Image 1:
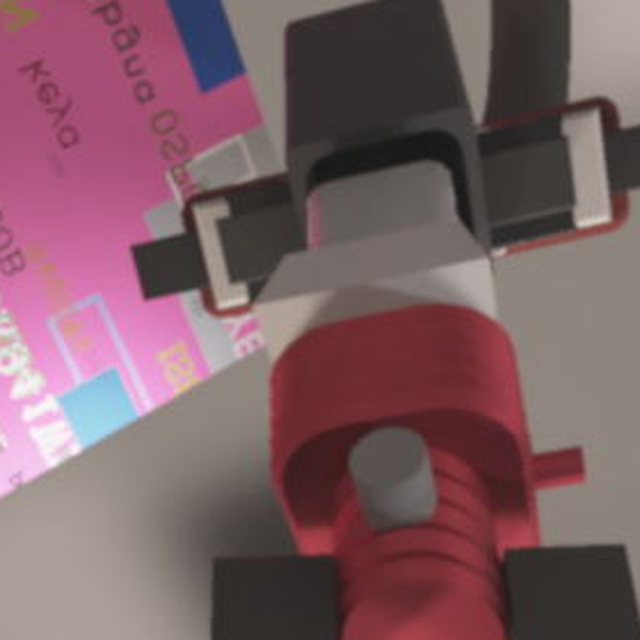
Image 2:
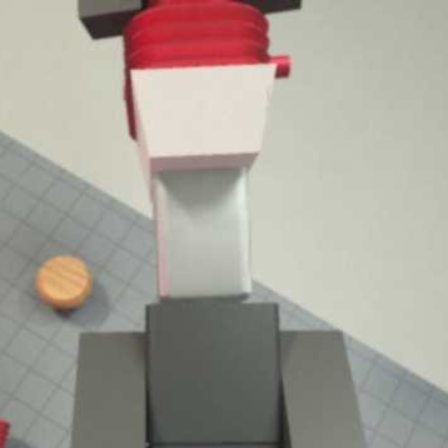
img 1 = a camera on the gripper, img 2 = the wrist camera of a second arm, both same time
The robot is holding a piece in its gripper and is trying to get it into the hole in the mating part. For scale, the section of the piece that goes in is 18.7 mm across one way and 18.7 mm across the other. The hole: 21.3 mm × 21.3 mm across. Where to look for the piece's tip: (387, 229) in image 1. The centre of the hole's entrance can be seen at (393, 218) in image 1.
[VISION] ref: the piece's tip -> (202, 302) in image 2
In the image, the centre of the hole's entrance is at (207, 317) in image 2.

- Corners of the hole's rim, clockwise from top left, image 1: (298, 161), (459, 121), (480, 270), (334, 303)
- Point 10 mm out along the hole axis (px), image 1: (398, 254)
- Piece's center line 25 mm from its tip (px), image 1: (398, 360)
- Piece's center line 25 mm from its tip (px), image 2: (197, 178)
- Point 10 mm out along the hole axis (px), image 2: (206, 269)
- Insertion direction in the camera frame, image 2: [0.01, 0.99, -0.12]
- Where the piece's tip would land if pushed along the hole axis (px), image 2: (202, 317)
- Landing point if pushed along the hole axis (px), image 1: (385, 217)

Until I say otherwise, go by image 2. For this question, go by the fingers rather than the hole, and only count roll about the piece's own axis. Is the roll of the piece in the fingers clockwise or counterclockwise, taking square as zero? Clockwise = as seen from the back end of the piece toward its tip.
Counterclockwise

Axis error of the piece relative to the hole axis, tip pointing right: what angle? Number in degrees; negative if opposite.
1

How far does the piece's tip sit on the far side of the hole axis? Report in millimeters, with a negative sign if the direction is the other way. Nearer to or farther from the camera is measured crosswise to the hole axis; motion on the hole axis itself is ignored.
0

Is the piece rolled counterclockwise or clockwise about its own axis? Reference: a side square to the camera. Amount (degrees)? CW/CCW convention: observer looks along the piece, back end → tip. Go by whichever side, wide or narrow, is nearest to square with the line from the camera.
5° counterclockwise

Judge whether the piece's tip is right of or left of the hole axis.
Left

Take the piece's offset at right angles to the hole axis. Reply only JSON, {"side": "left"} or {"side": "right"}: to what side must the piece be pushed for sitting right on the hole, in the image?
{"side": "right"}

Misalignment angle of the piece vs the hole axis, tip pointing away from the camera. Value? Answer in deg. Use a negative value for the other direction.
10

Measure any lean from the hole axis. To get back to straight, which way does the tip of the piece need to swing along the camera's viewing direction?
Toward the camera
